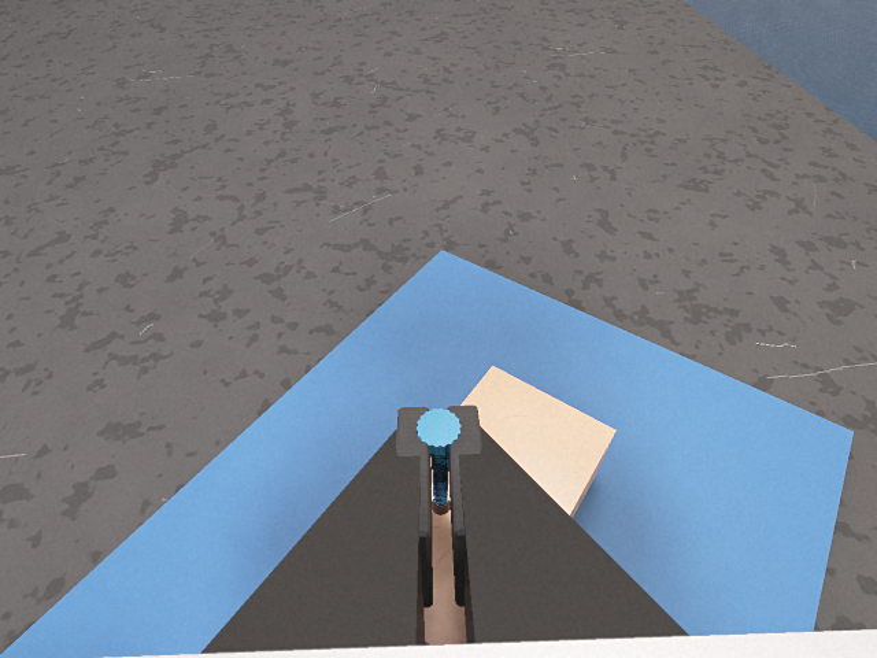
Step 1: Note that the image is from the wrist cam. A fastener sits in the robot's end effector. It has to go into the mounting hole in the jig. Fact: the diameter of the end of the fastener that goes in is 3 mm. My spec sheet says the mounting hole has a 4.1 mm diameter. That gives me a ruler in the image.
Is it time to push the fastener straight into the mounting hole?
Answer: Yes. It's lined up and straight, so push it straight in.
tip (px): (441, 499)
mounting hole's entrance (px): (440, 505)
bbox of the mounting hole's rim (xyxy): [430, 495, 450, 515]
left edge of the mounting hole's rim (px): (430, 505)
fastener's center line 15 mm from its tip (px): (439, 463)
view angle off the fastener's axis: 24 deg
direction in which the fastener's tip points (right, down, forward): [0.02, 0.67, 0.74]
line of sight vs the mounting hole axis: 24 deg
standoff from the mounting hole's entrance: 3 mm
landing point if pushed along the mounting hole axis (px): (441, 505)
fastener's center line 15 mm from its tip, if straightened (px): (440, 463)
